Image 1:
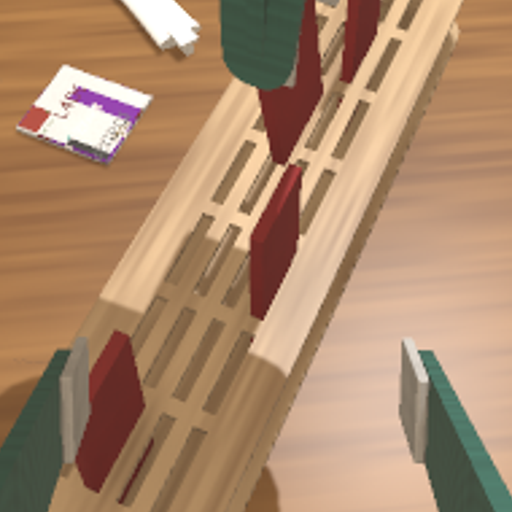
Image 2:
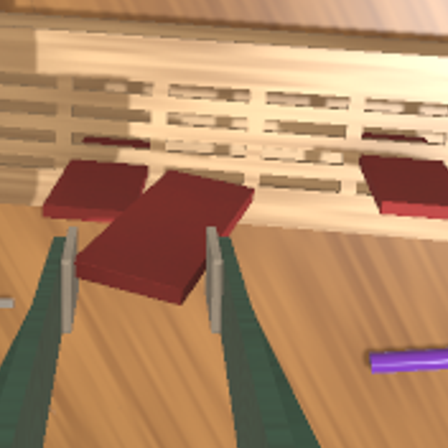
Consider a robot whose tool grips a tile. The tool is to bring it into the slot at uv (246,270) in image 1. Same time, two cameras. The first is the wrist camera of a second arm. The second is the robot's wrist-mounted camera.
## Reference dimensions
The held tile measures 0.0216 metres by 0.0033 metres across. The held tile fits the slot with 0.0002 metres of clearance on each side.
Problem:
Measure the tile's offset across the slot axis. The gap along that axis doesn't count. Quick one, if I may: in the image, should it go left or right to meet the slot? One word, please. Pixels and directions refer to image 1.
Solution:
left
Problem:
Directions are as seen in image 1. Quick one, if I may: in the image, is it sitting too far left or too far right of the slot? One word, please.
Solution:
right
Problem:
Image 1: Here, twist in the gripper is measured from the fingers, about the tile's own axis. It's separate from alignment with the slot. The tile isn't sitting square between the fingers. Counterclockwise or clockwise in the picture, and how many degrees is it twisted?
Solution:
Clockwise, 6.1°
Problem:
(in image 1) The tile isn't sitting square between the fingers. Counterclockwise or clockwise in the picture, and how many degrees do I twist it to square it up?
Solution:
Counterclockwise, 6.1°
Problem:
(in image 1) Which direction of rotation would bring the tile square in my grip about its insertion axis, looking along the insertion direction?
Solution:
Counterclockwise
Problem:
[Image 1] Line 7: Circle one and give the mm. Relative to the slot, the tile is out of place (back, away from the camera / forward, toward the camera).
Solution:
Back, away from the camera, 25.5 mm
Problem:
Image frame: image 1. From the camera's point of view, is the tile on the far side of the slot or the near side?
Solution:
The far side
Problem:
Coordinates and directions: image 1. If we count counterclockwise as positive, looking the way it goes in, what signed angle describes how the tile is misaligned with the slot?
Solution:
-3.5°
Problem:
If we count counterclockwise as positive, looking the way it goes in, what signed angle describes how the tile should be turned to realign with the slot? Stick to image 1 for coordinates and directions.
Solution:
3.5°
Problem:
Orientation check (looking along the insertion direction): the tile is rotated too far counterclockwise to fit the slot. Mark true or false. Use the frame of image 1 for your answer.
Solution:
False
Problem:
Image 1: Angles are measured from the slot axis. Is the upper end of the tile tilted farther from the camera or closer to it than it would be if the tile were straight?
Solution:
closer
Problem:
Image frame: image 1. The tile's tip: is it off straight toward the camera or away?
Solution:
Away, by 12.3°.
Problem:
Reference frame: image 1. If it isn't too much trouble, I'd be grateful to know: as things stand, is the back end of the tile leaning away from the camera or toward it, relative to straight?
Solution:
Toward
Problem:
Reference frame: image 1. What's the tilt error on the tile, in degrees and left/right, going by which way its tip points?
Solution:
5.4° right
